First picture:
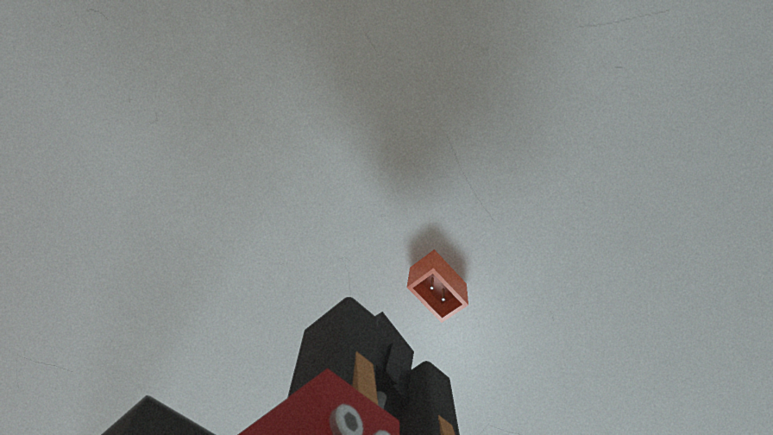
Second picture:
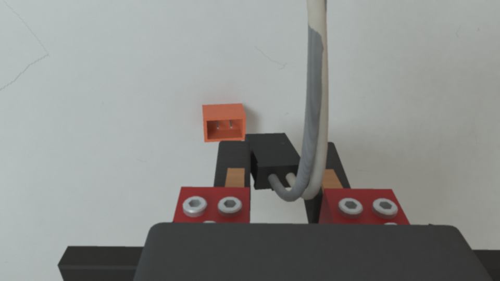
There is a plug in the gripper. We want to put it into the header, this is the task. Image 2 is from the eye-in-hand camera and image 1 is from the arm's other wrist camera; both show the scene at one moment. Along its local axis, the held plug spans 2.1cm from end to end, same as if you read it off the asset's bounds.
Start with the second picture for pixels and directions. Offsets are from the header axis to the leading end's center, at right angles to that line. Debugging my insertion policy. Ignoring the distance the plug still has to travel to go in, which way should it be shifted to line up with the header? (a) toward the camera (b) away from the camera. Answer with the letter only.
b
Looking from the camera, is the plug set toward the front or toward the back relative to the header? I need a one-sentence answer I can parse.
It is set toward the front.
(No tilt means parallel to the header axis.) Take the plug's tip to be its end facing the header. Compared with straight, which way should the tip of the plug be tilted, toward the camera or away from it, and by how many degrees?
Away from the camera, 4.1°
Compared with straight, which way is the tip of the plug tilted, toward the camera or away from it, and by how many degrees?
Toward the camera, 4.1°
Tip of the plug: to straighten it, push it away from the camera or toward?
Away
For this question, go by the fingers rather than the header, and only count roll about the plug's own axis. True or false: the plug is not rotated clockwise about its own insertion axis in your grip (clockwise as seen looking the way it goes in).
False
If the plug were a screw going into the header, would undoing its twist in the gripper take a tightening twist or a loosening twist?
It would take a loosening twist of 5.2 degrees.
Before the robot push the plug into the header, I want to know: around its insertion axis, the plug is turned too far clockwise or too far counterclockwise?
Too far clockwise
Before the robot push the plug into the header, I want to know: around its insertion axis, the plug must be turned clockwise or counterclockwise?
Counterclockwise
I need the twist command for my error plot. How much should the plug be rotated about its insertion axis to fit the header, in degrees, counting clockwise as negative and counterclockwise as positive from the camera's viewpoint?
4.9°
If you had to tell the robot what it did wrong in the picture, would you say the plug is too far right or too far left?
I'd say it's too far right.
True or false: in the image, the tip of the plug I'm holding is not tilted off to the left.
False
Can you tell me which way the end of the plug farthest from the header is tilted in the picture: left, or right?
Right
